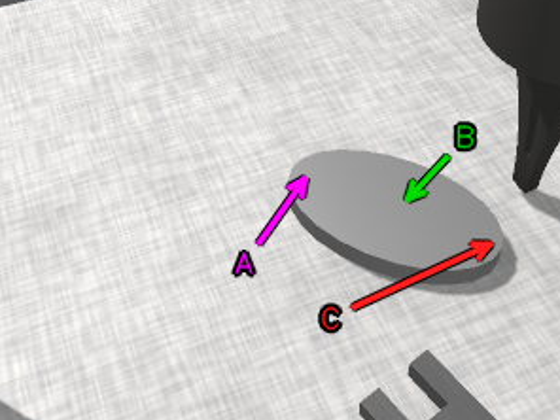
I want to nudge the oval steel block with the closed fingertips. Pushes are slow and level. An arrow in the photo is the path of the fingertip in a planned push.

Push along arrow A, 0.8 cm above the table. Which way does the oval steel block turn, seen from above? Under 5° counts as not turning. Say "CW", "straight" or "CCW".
CW
